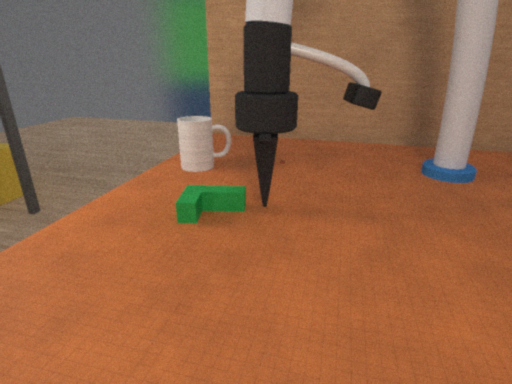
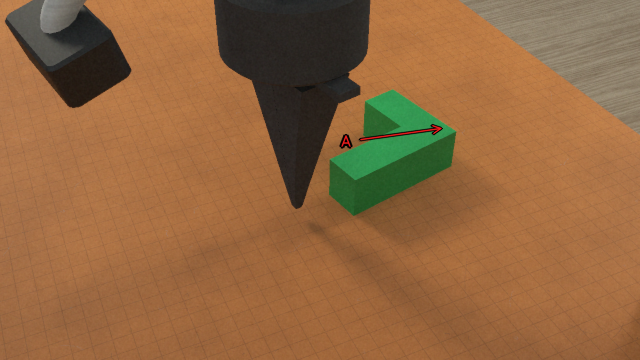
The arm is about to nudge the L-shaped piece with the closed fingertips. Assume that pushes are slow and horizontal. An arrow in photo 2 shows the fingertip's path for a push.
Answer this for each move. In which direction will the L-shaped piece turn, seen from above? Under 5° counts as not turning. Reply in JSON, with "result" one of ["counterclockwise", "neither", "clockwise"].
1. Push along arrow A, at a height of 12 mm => {"result": "clockwise"}
